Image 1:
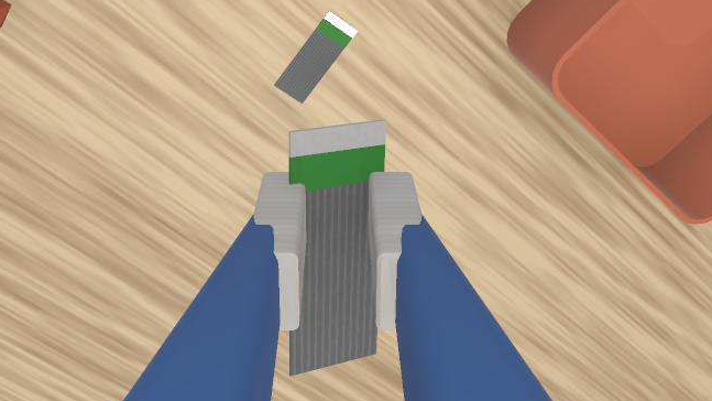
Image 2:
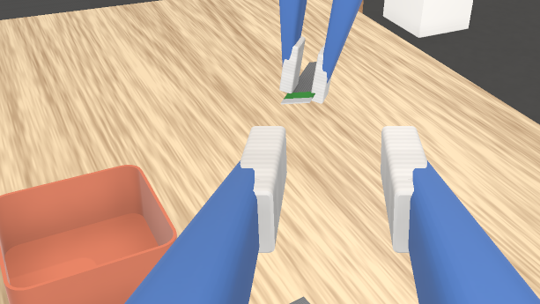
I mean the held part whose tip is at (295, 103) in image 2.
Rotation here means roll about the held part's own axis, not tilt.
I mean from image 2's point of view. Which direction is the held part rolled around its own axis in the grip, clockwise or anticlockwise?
anticlockwise
